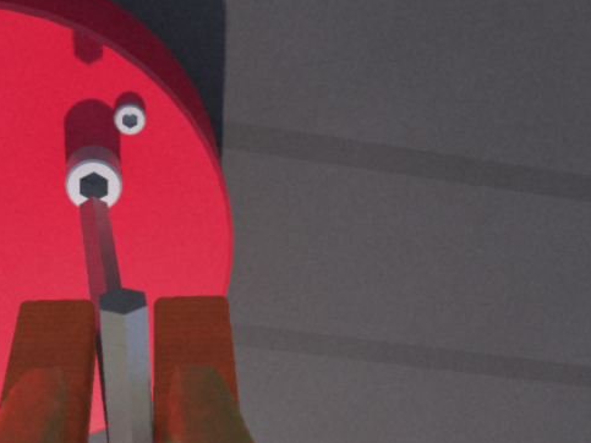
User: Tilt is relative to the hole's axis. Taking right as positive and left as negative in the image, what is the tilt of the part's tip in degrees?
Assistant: -4°
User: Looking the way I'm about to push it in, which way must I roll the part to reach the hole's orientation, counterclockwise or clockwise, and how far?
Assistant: Clockwise, 5°.
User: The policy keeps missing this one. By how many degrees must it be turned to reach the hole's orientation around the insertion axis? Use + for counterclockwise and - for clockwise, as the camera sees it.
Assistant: -5°
